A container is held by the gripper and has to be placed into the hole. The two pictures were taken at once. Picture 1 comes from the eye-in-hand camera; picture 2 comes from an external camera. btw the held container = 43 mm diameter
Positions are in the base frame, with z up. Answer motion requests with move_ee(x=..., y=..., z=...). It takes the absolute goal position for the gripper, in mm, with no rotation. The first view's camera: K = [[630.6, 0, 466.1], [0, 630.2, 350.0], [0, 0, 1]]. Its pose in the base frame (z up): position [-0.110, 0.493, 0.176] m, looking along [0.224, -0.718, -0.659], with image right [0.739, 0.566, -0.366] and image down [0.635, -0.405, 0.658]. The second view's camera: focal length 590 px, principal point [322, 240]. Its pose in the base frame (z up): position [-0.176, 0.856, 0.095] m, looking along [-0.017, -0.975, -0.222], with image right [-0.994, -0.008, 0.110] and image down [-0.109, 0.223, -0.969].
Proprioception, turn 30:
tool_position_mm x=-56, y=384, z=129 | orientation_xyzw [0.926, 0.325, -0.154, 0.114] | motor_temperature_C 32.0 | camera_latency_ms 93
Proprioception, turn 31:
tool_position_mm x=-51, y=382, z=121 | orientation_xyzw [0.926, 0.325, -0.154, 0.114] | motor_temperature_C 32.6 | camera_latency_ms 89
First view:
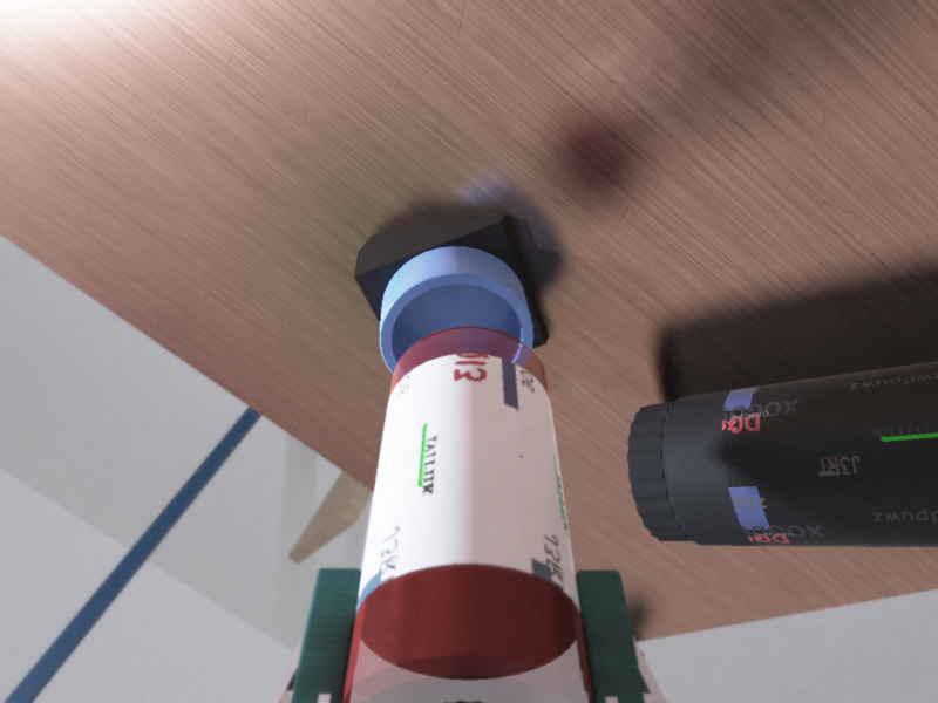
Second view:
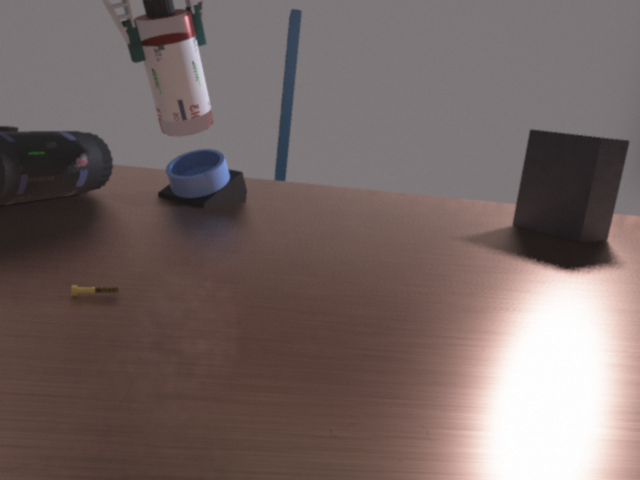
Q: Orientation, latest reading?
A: [0.926, 0.325, -0.154, 0.114]
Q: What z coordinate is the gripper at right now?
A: 121
